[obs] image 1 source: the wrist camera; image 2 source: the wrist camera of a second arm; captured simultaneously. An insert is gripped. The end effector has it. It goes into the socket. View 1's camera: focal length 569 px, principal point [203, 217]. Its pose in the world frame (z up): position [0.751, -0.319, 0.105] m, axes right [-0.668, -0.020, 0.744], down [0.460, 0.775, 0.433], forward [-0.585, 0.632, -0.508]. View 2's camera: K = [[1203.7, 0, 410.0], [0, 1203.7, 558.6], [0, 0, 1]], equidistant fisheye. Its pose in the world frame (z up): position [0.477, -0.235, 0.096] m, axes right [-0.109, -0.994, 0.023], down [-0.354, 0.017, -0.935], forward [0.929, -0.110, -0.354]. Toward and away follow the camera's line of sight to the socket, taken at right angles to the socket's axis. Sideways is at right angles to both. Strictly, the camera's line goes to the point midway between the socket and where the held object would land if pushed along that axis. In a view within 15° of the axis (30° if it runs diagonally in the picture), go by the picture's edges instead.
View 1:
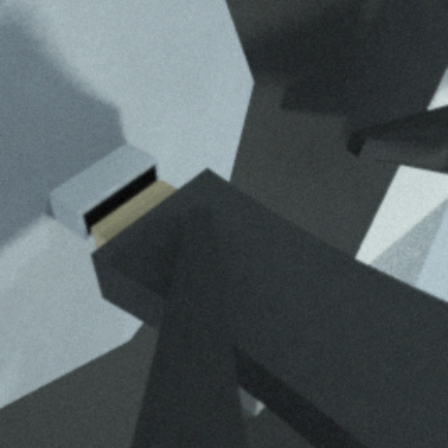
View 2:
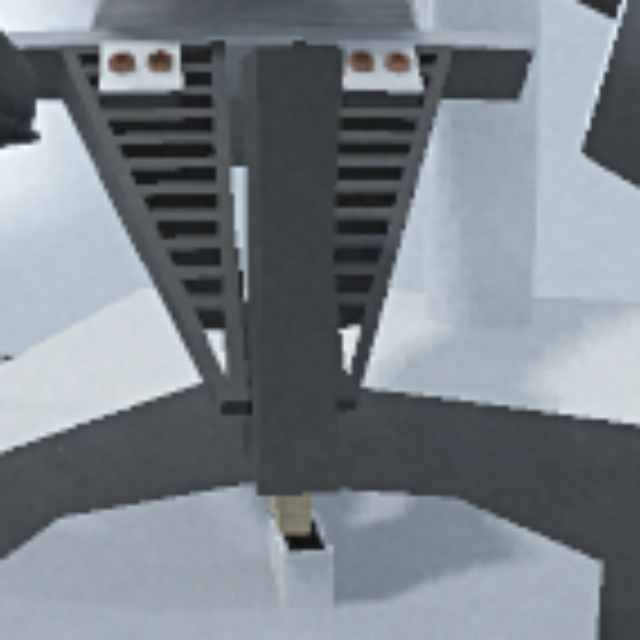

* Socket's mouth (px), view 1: [122, 198]
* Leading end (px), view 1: [127, 212]
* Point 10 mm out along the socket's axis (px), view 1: [153, 217]
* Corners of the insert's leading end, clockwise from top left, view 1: [91, 228], [158, 180], [160, 198], [95, 245]
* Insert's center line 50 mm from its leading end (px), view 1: [311, 328]
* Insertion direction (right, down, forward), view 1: [-0.74, -0.43, 0.51]
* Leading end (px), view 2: [288, 515]
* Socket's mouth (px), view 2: [299, 529]
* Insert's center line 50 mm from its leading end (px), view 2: [287, 240]
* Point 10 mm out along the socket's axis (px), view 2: [298, 477]
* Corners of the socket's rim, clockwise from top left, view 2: [275, 511], [308, 510], [325, 549], [289, 551]
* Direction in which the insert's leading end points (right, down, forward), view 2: [-0.02, 0.94, 0.35]
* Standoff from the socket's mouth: 0.0026 m
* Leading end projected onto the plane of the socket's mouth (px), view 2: [288, 528]
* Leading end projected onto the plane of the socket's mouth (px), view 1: [120, 207]
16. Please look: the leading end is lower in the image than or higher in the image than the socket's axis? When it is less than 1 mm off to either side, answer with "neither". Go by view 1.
Lower
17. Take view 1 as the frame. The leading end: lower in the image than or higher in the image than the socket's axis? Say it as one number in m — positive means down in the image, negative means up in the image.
0.0020
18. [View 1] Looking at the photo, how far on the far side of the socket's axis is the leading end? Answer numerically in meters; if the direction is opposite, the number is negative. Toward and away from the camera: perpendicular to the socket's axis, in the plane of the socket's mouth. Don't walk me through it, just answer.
0.0009
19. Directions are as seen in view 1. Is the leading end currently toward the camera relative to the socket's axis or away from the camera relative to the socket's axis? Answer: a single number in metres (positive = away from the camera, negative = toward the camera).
0.0009
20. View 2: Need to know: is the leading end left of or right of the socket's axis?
Left
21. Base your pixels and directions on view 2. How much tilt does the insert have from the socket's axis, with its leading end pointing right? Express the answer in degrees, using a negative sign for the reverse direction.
0
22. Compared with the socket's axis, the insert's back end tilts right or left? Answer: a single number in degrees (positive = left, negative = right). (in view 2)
0
